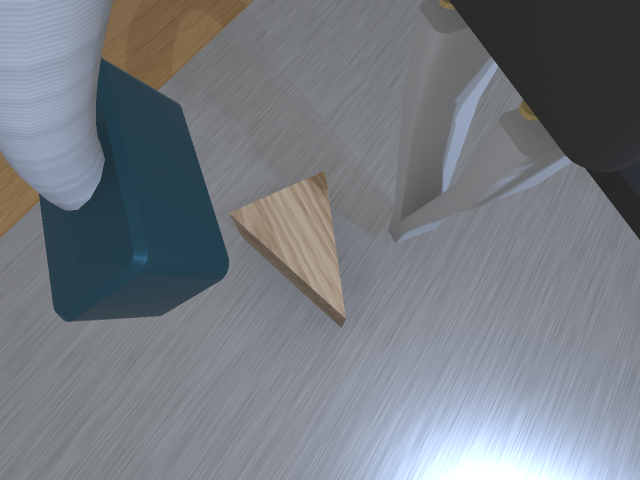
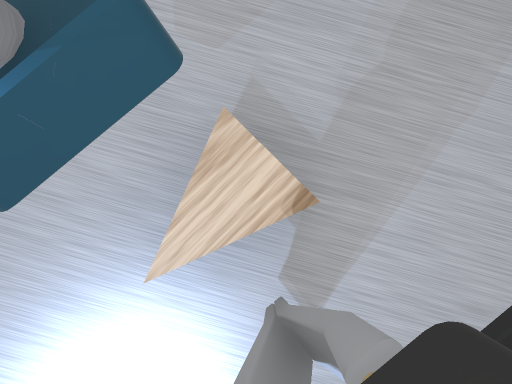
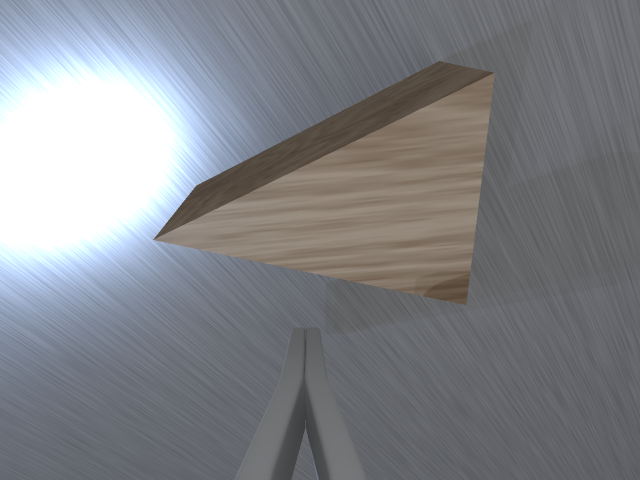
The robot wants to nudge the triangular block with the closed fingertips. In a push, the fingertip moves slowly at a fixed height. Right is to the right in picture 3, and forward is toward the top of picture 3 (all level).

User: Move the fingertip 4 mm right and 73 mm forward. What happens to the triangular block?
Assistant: It slides, and turns clockwise by about 55° (seen from above).

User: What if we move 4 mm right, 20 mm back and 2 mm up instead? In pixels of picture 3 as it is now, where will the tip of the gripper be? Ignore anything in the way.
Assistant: (319, 400)

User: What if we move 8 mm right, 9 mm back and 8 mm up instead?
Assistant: (332, 393)

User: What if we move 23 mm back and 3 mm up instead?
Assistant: (307, 408)

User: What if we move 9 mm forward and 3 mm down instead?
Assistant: (306, 327)
